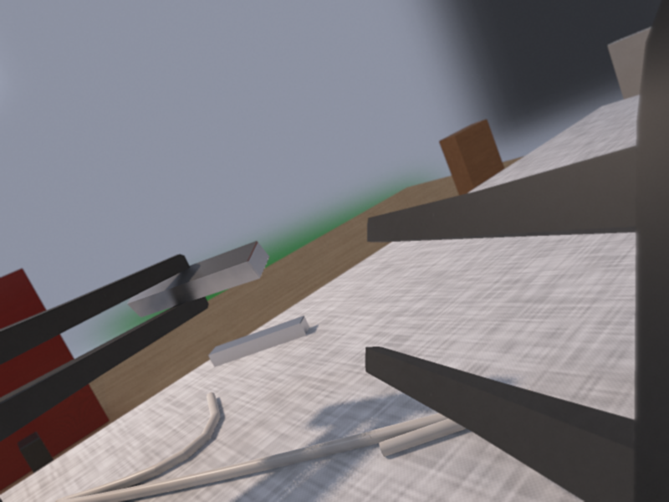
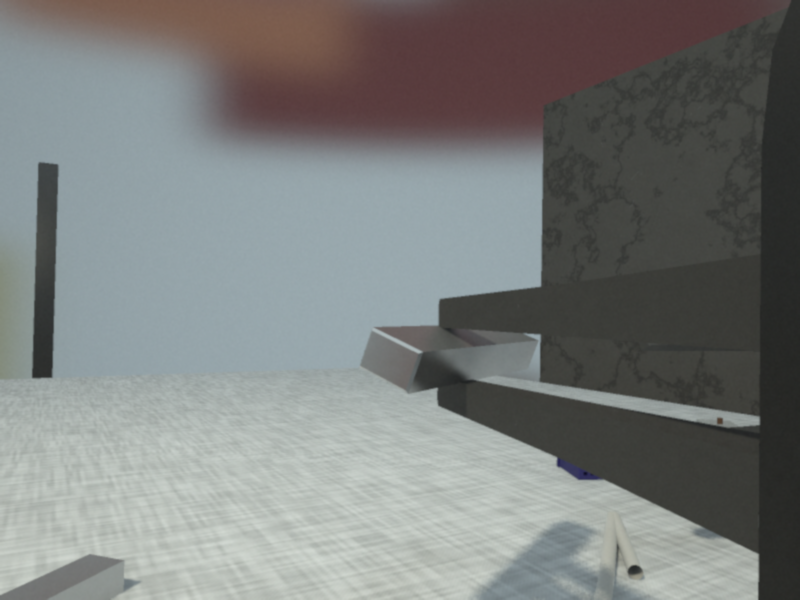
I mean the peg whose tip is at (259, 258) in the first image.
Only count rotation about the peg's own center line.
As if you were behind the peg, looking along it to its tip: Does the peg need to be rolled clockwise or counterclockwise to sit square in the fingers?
Counterclockwise

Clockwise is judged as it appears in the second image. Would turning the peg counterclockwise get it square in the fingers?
Yes

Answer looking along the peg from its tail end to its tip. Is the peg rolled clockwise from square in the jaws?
Yes

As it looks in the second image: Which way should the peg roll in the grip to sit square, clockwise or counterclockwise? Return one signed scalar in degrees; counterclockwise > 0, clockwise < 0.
21
